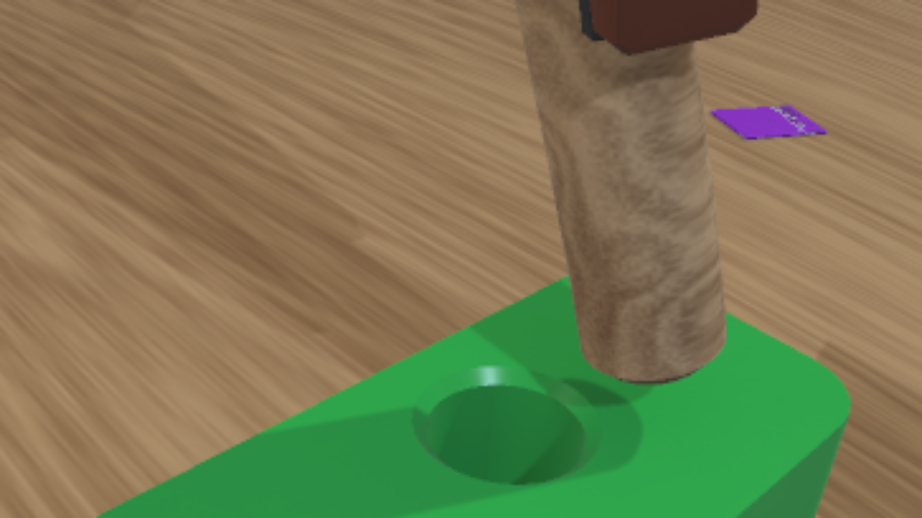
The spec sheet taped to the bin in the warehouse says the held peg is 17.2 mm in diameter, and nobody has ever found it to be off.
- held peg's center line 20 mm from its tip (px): (634, 196)
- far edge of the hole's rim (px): (518, 375)
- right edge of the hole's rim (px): (587, 435)
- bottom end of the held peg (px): (655, 351)
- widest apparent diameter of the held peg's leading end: 111 px
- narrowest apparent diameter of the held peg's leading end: 63 px
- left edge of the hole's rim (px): (427, 408)
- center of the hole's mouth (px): (507, 421)
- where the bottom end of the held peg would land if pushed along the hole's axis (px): (644, 405)
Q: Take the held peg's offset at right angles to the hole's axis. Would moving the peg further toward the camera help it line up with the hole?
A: Yes
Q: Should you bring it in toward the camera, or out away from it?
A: In toward the camera
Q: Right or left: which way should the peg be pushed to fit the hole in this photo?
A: It should be pushed to the left.
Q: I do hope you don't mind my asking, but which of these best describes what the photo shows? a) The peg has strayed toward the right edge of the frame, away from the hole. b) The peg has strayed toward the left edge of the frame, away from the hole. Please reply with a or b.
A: a
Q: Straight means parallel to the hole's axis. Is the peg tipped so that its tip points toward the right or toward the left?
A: Its tip points toward the right.
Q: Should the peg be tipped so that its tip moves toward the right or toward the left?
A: Its tip should move toward the left.
